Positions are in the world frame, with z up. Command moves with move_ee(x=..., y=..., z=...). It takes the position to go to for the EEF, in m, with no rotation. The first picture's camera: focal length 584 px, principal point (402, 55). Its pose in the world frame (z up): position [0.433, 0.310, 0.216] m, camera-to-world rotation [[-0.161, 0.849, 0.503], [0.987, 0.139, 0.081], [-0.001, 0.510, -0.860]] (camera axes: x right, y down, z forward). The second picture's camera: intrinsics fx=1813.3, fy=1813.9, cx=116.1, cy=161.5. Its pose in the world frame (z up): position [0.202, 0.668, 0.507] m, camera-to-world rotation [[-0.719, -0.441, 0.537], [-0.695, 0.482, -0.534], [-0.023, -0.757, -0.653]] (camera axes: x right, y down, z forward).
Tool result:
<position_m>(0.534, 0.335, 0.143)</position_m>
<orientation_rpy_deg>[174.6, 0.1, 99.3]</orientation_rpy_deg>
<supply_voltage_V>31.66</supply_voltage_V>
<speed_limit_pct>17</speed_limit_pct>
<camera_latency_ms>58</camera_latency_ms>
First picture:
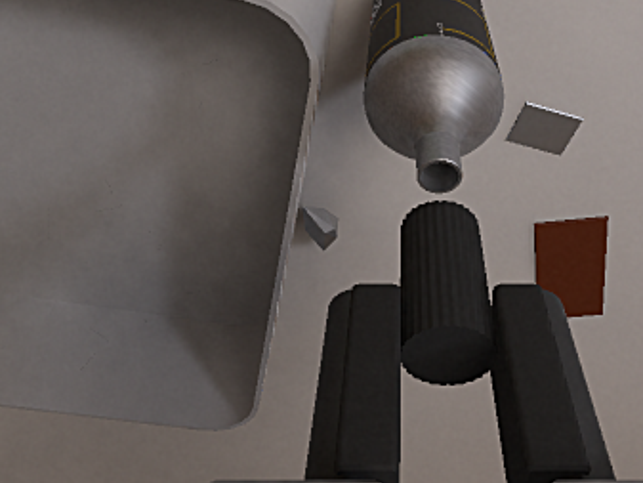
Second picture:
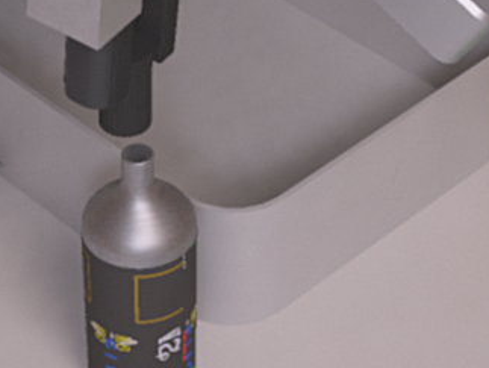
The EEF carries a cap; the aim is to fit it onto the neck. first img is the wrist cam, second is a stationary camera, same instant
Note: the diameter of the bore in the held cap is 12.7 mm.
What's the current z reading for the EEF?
0.143 m

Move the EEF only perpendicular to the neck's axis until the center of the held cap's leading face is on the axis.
move_ee(x=0.529, y=0.335, z=0.143)
